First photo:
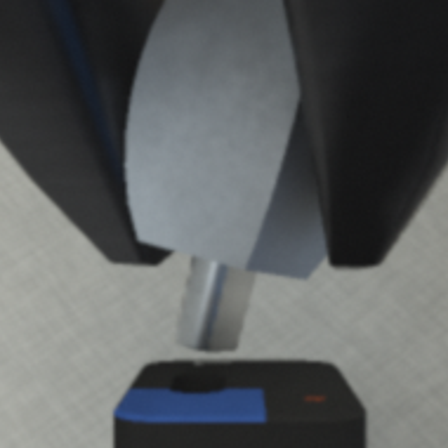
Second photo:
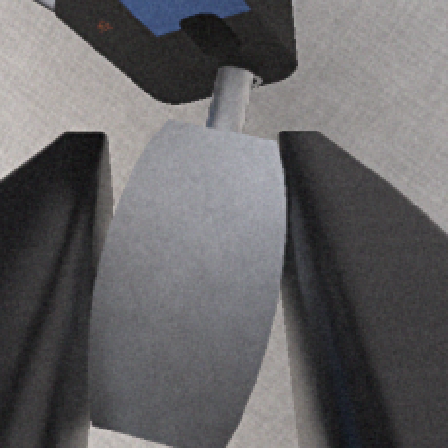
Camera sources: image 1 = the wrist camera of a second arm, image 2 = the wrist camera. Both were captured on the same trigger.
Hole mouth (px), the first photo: (198, 383)
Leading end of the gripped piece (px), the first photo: (204, 346)
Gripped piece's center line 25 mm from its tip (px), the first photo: (274, 72)
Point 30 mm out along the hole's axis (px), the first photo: (197, 14)
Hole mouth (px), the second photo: (211, 35)
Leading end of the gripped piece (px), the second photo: (235, 81)
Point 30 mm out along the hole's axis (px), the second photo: (214, 352)
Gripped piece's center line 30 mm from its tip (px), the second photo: (169, 388)
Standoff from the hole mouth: 0.0022 m
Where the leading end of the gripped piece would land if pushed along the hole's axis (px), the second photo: (234, 63)
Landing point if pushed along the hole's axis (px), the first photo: (204, 370)
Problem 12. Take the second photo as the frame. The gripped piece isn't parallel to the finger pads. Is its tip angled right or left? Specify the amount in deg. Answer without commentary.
Right, 13°
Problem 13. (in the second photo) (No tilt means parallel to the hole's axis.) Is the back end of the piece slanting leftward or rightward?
It slants leftward.
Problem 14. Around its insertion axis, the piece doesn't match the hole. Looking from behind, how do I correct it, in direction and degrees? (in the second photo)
Counter-clockwise by 28°
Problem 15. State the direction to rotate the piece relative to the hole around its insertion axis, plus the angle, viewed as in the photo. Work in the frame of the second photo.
counterclockwise, 28°
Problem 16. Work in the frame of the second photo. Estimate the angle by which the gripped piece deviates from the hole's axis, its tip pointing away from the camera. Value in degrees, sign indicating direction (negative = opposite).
-7
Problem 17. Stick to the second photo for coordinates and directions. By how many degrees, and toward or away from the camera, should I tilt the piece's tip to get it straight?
7 degrees, away from the camera.
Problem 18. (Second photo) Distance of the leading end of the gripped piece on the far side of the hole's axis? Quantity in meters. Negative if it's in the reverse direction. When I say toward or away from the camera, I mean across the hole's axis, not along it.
+0.0057
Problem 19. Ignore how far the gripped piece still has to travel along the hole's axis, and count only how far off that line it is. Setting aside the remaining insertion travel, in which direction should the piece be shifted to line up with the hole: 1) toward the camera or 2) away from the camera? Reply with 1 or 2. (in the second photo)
1
